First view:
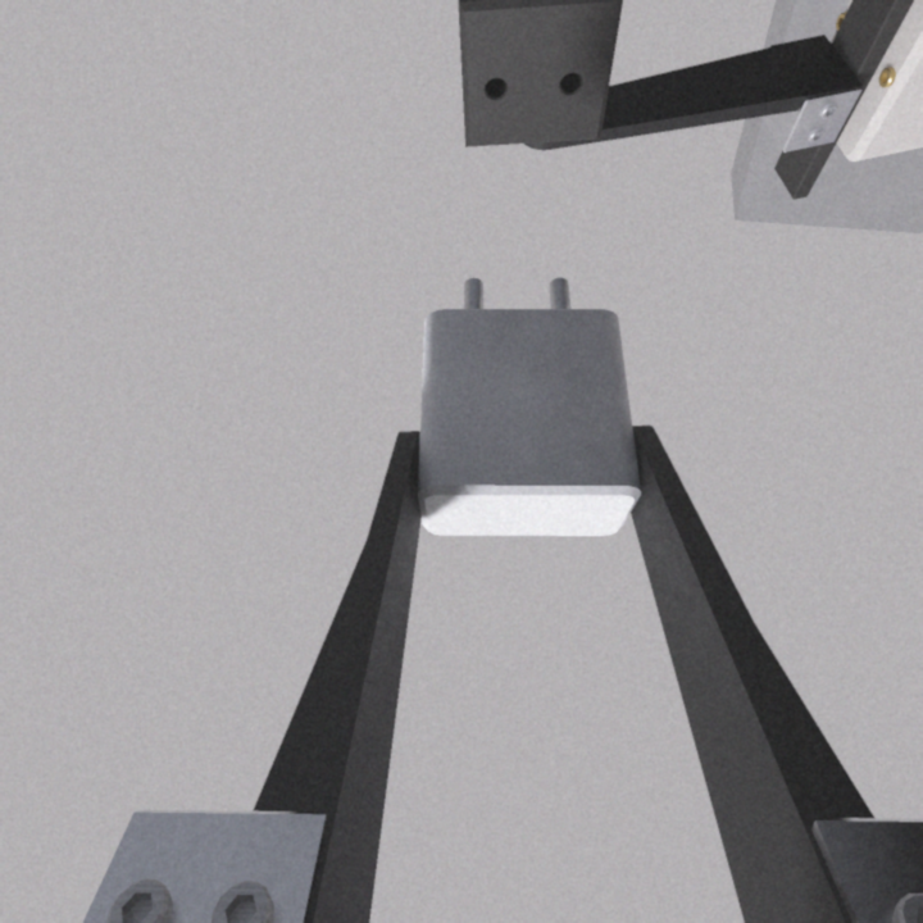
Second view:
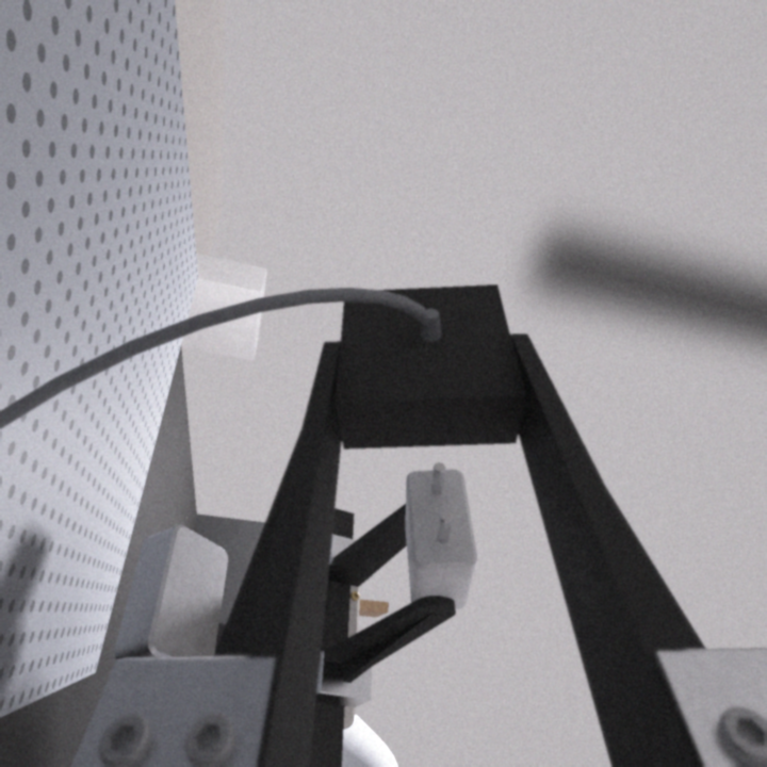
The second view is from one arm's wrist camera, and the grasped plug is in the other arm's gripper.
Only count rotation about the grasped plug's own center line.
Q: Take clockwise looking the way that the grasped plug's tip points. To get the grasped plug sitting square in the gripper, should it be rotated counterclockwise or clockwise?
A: Counterclockwise
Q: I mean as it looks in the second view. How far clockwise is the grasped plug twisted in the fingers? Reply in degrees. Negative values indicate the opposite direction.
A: -3
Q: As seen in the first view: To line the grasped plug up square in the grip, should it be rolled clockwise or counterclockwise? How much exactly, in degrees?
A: Counterclockwise, 3 degrees
